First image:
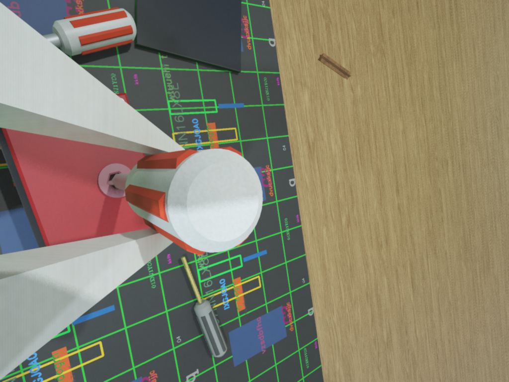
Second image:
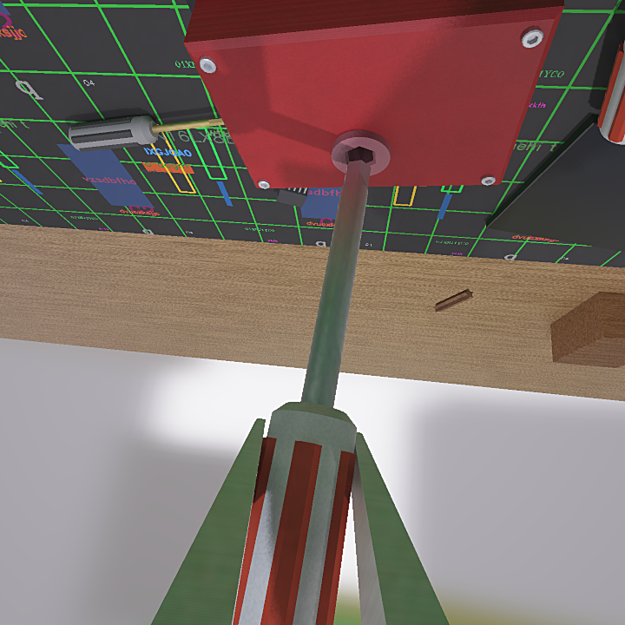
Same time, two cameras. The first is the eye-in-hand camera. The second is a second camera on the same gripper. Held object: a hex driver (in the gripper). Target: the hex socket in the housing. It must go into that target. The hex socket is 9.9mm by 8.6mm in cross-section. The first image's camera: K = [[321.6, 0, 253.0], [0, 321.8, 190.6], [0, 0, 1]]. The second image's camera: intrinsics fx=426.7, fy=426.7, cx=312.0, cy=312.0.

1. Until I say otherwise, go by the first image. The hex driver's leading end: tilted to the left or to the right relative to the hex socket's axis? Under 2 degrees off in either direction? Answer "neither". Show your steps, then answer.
Leading end at (119, 180)
50 mm back along its center line: (137, 184)
If it were straight, that would be at (145, 176)
The difference has a component of 7.2 px to the left
At about 2.24 px/mm, that's 7.2 / 2.24 = 3.2 mm
Its tail end leans asin(3.2 / 50) = 4° that way, so its leading end points to the right
So: Right
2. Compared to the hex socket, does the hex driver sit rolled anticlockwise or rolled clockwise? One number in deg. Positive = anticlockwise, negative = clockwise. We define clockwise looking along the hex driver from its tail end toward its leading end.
-17
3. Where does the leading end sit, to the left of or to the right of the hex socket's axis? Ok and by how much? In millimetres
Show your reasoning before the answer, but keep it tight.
Leading end at (119, 180), hex socket at (117, 180)
Gap along the axis ≈ 3.7 mm
Pushed straight in, it lands at (118, 180)
Its miss has a component of 1.3 px to the right
Scale that way ≈ 1.79 px/mm
Offset = 1.3 / 1.79 = 0.7 mm
So: 0.7 mm right
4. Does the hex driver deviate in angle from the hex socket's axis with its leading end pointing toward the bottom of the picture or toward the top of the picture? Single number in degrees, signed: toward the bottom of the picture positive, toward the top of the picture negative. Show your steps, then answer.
Leading end at (119, 180)
50 mm back along its center line: (137, 184)
If it were straight, that would be at (145, 176)
The difference has a component of 7.8 px toward the bottom of the picture
At about 2.2 px/mm, that's 7.8 / 2.2 = 3.5 mm
Its tail end leans asin(3.5 / 50) = 4° that way, so its leading end points toward the top of the picture
So: -4
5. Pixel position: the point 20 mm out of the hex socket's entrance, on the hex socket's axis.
(125, 179)
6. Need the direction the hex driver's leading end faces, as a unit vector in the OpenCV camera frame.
[-0.52, -0.06, 0.85]
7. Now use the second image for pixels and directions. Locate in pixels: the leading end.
(358, 167)
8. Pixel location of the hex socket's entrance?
(360, 158)
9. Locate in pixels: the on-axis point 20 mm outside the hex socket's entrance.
(355, 207)
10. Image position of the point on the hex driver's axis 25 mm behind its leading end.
(348, 227)
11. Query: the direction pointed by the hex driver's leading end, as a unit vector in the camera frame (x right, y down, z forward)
[0.18, -0.90, 0.39]
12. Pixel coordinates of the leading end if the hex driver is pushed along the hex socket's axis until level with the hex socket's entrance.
(359, 159)
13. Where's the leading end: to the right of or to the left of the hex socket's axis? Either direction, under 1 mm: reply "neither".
neither
